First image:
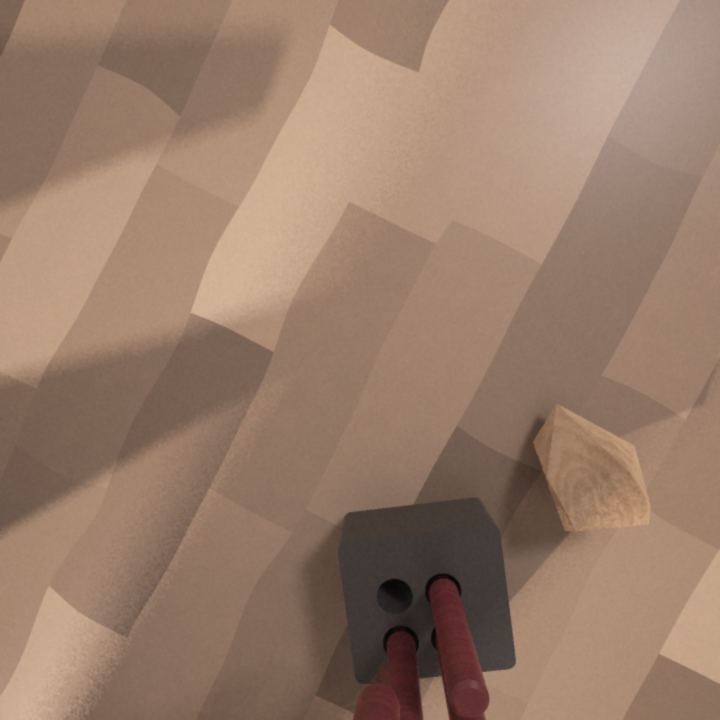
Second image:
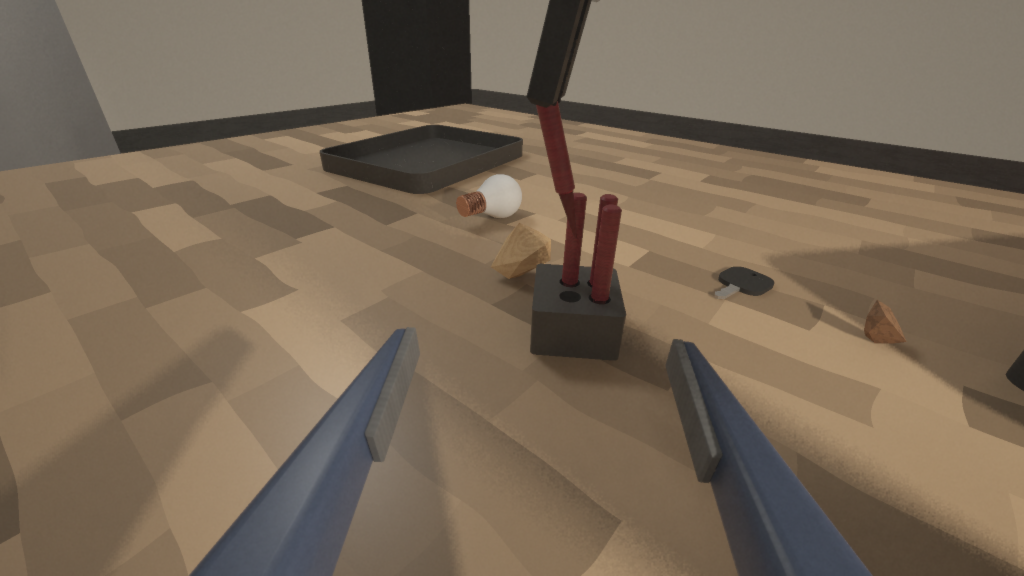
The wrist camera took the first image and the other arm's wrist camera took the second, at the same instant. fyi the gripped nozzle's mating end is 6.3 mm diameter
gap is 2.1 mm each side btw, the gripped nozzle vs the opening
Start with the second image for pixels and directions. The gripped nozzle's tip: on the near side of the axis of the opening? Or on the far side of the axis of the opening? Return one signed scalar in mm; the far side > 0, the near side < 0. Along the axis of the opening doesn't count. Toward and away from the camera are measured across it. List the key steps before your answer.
The second image: leading end at (575, 237), opening at (570, 296)
The first image: leading end at (383, 667), opening at (394, 596)
Let g be the gap along the axis, d the offset away from the second image's camera, and s the offset to the right in the second image
s ≈ -0.2 mm
In the second image it looks 25.8 mm out along the axis: 0.85 g + 0.52 d = 25.8
In the first image it looks -3.5 mm across the axis (right is positive): 1.0 d + 0.01 s = -3.5
Solving: g = 32.5 mm, d = -3.5 mm
So: -3.5

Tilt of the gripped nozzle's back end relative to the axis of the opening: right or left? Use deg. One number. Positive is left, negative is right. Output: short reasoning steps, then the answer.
Leading end at (575, 237)
50 mm back along its center line: (550, 120)
If it were straight, that would be at (587, 115)
The difference has a component of 36.6 px left
At about 2.65 px/mm, that's 36.6 / 2.65 = 13.8 mm
Its back end leans asin(13.8 / 50) = 16° that way, so its leading end points right
So: 16

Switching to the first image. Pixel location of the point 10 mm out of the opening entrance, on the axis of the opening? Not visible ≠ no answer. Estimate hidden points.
(395, 614)

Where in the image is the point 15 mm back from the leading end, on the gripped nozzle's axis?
(379, 693)

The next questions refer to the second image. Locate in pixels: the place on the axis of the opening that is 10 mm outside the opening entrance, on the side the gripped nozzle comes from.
(572, 278)

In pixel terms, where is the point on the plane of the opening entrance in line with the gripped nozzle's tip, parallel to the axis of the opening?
(569, 300)

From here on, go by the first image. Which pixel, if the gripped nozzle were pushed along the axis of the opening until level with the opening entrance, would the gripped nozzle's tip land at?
(382, 596)

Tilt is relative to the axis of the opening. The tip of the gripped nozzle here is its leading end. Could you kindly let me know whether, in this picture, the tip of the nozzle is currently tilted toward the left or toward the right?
The tip is tilted toward the right.
